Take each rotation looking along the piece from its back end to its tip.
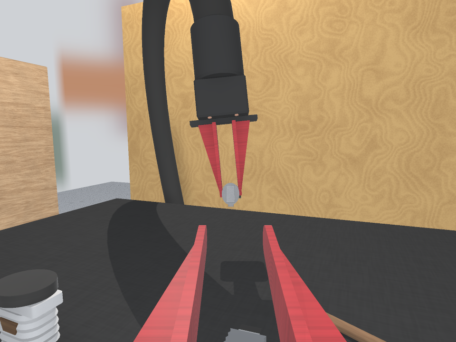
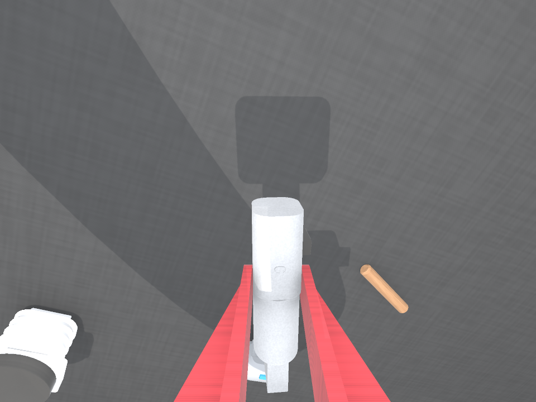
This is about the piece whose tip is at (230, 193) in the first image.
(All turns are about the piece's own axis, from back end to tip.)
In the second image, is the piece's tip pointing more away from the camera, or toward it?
Away
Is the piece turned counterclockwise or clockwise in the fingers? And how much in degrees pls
Counterclockwise, 5°
